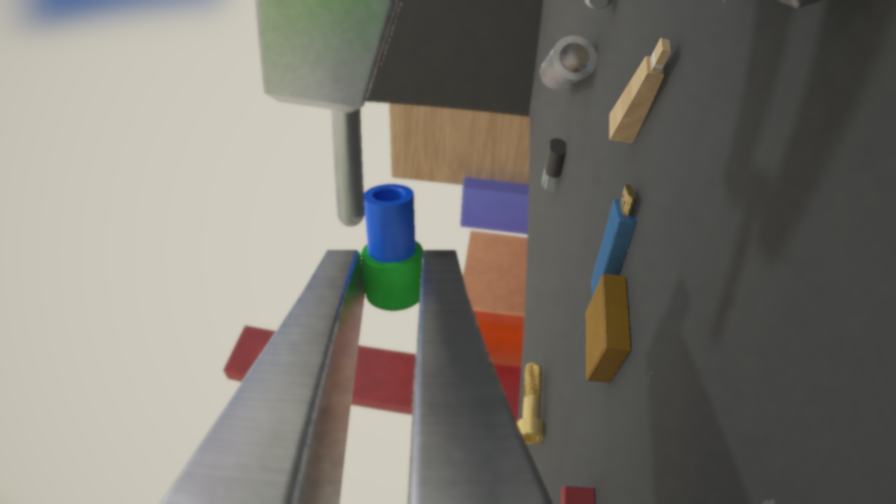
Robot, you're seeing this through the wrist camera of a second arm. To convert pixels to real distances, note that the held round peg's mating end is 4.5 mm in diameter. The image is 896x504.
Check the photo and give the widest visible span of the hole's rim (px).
30
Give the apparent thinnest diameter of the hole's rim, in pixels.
13
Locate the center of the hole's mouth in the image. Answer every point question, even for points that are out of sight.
(388, 194)
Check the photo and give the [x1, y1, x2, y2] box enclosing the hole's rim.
[373, 187, 403, 200]
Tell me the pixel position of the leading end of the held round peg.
(351, 226)
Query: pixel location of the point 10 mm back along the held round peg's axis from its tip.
(348, 164)
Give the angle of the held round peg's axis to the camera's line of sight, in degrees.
73
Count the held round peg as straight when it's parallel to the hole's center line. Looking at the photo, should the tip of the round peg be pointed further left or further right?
It should be pointed further right.
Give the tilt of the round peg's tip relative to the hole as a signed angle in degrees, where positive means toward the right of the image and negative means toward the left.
-2°
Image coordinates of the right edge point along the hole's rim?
(403, 192)
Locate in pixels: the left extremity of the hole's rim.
(373, 195)
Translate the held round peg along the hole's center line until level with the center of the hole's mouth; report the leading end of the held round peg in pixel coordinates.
(353, 242)
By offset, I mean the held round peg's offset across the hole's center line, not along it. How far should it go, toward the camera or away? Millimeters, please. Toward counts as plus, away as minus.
-17.0 mm
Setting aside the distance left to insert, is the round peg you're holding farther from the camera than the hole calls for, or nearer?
Nearer
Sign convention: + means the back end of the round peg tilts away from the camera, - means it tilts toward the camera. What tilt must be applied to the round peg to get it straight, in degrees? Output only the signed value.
-12
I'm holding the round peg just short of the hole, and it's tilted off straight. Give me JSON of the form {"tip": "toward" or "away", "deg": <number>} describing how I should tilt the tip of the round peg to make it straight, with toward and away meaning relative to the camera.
{"tip": "away", "deg": 12}
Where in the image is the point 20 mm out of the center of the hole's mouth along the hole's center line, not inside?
(383, 93)
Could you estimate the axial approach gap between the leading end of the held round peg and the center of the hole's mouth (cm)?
0.30
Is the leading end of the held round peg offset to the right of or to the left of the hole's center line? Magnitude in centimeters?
0.69 cm left
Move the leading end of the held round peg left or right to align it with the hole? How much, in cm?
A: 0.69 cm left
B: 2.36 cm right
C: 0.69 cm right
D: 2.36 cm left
C
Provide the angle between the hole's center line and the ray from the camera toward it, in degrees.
65
